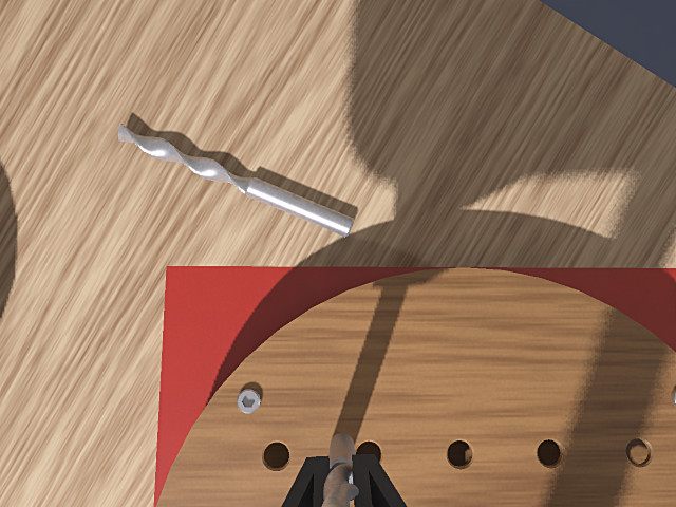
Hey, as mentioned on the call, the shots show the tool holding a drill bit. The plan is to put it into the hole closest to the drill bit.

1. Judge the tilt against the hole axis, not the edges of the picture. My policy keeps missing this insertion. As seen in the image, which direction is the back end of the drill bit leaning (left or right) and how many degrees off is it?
Left, 3.0 degrees
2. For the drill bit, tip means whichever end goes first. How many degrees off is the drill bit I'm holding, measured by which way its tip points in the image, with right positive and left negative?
3.0°
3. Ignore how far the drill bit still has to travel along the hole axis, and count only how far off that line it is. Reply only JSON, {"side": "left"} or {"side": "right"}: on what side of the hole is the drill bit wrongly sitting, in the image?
{"side": "left"}
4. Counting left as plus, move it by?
-7 mm
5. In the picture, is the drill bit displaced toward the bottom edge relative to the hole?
No
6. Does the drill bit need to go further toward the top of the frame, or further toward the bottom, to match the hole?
Further toward the bottom
